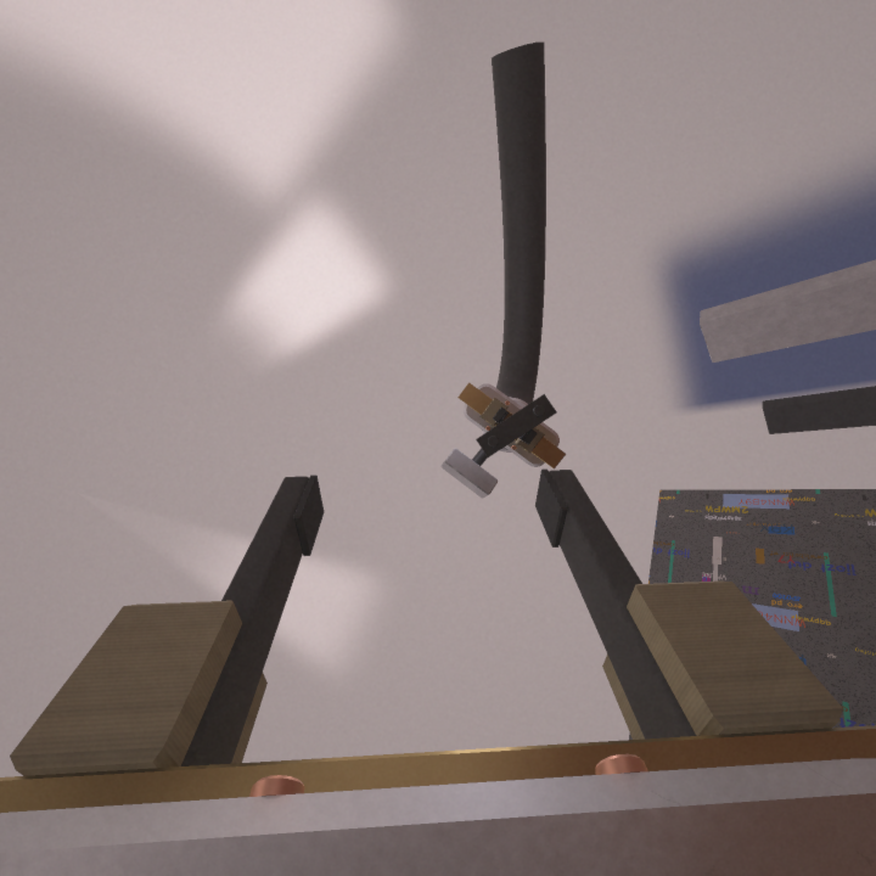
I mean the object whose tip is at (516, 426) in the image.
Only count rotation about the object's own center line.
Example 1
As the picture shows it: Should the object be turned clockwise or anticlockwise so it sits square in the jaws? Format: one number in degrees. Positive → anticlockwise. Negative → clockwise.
19
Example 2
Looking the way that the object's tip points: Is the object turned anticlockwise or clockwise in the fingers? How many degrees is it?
19° anticlockwise
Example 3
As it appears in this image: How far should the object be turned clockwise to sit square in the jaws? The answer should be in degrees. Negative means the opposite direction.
-19
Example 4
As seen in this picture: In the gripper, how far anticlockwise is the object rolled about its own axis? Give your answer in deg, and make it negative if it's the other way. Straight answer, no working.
-19
